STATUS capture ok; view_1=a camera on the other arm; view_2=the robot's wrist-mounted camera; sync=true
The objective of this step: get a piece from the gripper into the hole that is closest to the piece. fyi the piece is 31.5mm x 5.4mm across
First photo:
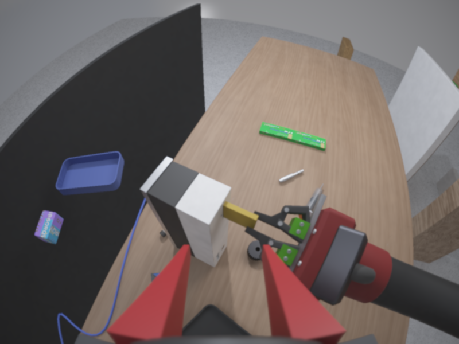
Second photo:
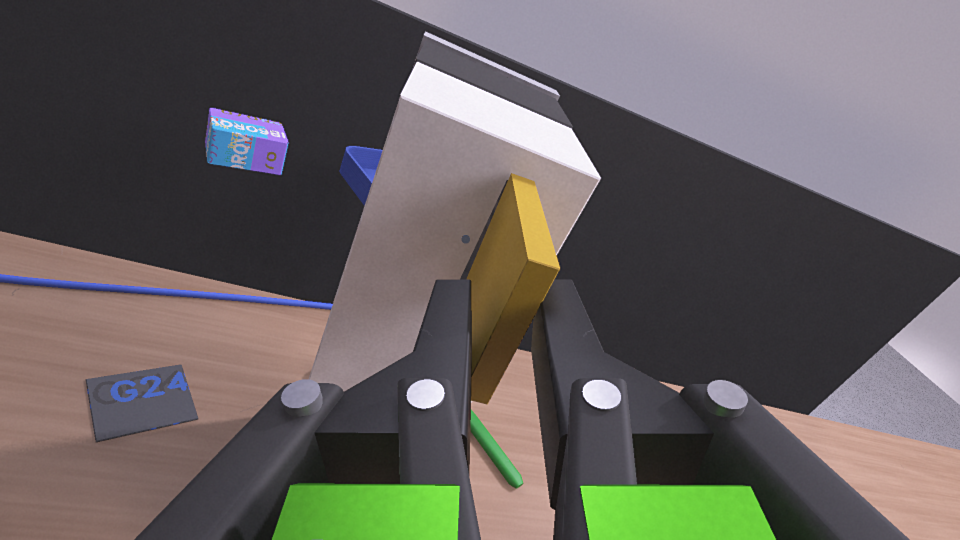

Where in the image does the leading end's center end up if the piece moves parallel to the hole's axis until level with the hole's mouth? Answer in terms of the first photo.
(224, 209)

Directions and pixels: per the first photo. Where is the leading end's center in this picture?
(224, 209)

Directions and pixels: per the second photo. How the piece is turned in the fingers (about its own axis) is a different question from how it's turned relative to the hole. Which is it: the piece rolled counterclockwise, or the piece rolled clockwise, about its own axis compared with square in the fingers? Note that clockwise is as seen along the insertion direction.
clockwise

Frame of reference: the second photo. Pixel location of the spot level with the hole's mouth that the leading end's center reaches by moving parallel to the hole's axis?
(496, 237)

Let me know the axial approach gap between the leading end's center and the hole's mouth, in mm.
0.1

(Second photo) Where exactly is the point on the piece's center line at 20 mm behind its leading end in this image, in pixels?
(500, 286)

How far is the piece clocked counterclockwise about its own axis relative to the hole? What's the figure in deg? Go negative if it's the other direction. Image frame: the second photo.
+3

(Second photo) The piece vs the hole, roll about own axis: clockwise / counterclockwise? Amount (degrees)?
3° counterclockwise

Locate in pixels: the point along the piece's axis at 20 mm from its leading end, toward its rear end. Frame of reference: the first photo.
(241, 217)

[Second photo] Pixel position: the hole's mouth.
(491, 248)

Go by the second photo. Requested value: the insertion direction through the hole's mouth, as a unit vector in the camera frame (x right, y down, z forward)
[-0.02, -0.54, 0.84]

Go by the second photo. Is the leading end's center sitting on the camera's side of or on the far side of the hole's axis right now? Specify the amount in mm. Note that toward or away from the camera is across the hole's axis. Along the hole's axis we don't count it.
2.6 mm to the camera's side

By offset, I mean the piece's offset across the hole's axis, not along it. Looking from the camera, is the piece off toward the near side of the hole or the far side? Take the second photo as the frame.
Near side

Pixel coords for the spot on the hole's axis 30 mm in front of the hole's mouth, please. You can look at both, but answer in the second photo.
(497, 328)

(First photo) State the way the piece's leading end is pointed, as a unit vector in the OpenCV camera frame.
[-0.89, -0.38, 0.25]

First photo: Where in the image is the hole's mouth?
(224, 210)

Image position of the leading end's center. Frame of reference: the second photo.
(496, 238)

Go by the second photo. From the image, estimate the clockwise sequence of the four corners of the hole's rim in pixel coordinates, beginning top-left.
(506, 179), (537, 191), (478, 306), (451, 297)
